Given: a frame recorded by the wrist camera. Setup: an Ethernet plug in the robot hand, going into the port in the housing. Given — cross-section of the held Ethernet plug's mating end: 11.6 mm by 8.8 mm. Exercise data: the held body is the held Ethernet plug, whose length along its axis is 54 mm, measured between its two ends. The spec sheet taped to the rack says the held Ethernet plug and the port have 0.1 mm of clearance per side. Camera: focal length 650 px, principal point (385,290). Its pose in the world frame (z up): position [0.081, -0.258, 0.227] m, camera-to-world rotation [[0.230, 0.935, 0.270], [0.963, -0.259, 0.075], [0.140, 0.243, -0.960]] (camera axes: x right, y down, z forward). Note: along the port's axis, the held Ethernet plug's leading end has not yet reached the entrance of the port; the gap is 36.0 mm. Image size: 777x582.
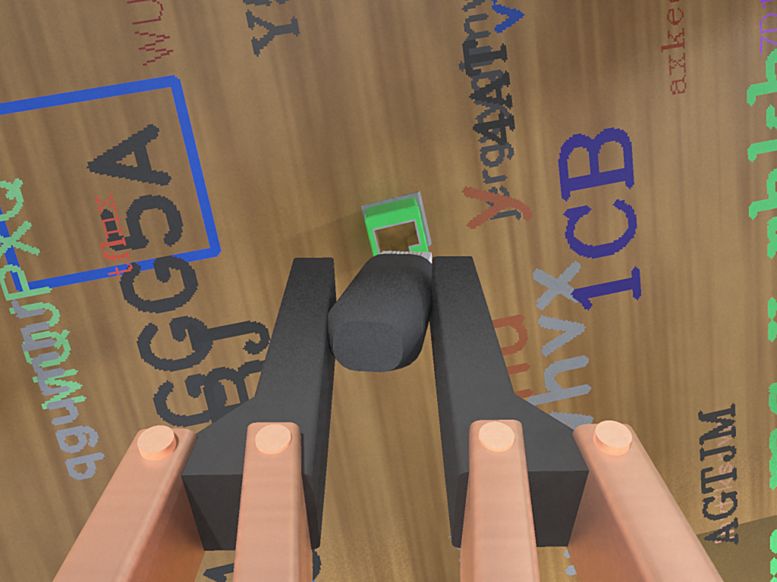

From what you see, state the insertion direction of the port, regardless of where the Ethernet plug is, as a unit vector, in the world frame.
[0.00, 0.14, -0.99]
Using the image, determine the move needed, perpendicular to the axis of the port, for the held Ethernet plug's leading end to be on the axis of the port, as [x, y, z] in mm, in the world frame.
[0.1, -1.7, -0.2]
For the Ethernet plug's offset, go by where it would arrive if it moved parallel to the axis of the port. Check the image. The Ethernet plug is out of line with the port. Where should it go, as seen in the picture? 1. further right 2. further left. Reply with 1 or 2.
2
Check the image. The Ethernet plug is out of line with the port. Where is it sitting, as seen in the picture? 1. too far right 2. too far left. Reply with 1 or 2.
1
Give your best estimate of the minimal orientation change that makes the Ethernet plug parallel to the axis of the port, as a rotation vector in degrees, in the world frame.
[-9, 2, 0]
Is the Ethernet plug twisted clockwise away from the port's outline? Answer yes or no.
Yes
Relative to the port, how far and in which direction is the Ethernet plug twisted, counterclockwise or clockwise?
It's twisted 13° clockwise.
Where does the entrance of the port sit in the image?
(396,237)
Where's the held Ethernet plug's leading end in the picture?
(407,264)
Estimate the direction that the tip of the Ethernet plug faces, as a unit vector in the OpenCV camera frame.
[0.15, -0.28, 0.95]
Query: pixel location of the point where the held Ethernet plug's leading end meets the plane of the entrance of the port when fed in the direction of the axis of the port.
(402,235)
